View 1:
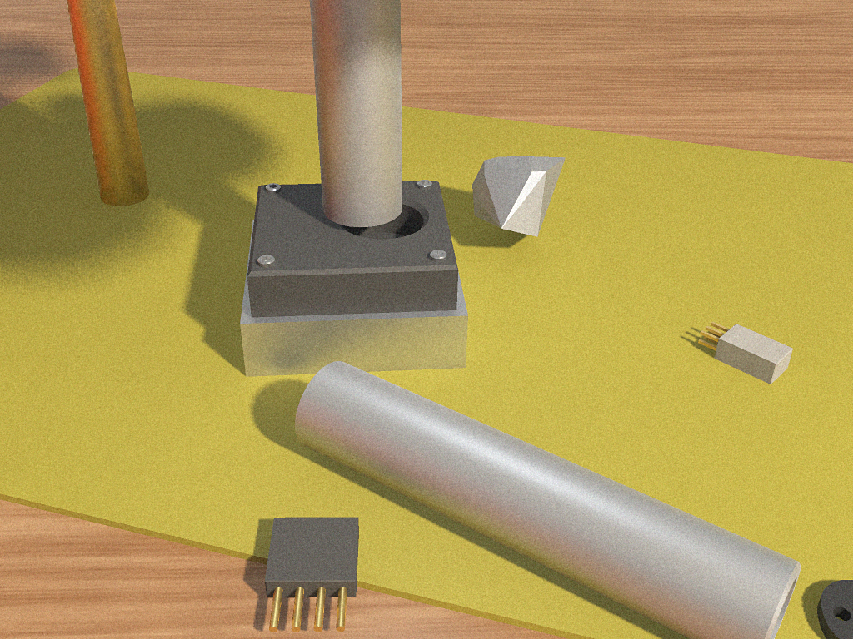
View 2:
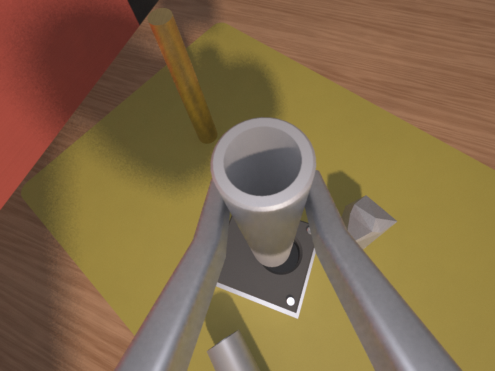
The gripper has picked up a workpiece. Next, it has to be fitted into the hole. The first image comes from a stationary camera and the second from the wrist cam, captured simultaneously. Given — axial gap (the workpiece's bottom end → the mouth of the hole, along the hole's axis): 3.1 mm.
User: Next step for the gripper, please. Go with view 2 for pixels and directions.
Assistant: Shift the workpiece 5.9 mm right and 2.5 mm down in the image. Then guide it straight in.
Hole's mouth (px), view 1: (382, 216)
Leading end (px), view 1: (362, 207)
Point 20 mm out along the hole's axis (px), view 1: (381, 159)
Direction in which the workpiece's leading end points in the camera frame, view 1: [0.00, 0.82, 0.57]
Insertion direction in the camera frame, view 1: [-0.02, 0.83, 0.56]
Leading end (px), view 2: (271, 247)
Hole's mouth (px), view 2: (280, 251)
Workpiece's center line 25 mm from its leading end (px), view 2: (270, 240)
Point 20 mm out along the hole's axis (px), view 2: (281, 246)
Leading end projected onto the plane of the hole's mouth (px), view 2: (271, 248)
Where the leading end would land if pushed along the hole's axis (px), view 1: (362, 216)

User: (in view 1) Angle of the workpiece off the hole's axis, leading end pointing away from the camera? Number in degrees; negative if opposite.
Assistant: 0
